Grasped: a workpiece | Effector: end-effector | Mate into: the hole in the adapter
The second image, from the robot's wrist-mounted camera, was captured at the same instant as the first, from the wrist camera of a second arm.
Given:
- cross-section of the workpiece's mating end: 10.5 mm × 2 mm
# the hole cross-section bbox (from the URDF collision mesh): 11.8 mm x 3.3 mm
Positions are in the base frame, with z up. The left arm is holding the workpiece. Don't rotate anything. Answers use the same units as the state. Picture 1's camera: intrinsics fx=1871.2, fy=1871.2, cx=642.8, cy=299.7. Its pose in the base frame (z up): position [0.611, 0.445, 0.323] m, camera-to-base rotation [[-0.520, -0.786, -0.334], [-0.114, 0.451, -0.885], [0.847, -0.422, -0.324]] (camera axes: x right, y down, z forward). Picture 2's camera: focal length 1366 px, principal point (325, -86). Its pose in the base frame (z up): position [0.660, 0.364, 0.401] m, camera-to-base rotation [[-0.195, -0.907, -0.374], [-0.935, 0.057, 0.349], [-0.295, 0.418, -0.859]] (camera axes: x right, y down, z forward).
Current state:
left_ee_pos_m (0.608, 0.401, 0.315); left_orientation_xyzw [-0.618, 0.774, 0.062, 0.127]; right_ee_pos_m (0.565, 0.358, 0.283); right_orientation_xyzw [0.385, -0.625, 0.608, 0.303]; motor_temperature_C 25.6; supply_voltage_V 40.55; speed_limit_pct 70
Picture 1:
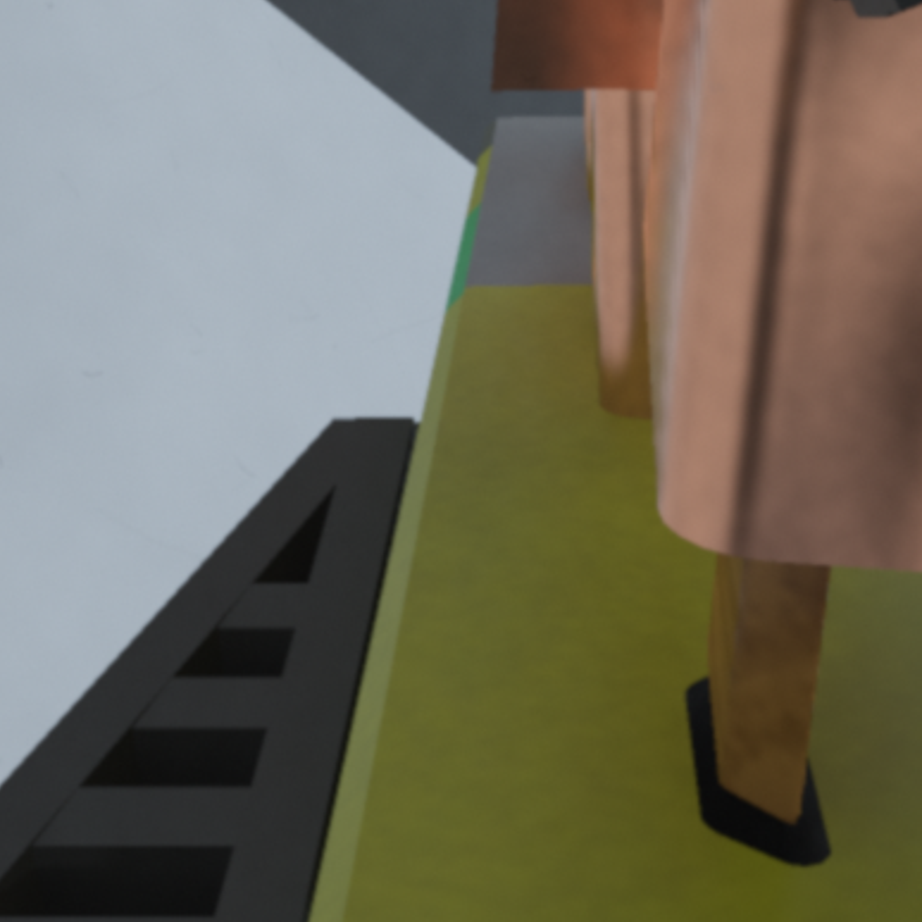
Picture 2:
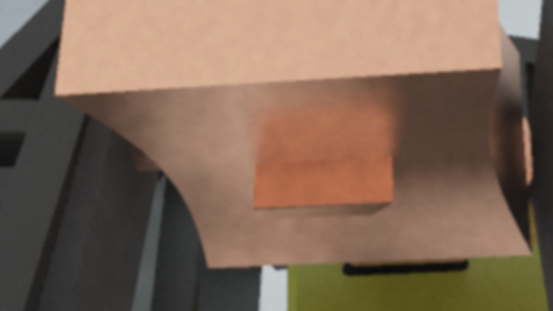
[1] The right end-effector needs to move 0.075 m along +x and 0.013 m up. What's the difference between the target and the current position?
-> (0.075, 0.000, 0.013)
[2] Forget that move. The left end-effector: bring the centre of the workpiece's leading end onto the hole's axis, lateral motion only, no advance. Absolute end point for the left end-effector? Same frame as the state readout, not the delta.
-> (0.608, 0.401, 0.315)
